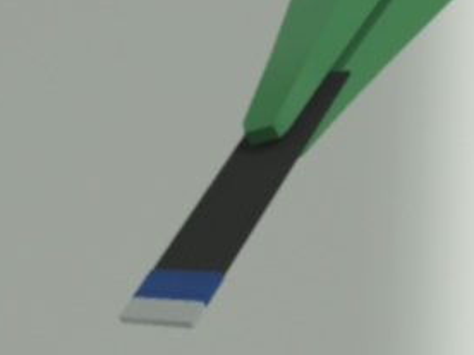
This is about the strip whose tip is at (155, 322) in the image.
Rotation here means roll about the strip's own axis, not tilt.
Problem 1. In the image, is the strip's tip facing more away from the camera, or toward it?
toward
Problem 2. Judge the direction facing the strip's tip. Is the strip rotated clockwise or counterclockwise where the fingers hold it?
clockwise
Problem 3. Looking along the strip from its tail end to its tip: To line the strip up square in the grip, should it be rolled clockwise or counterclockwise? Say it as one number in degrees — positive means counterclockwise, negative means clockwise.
-11.7
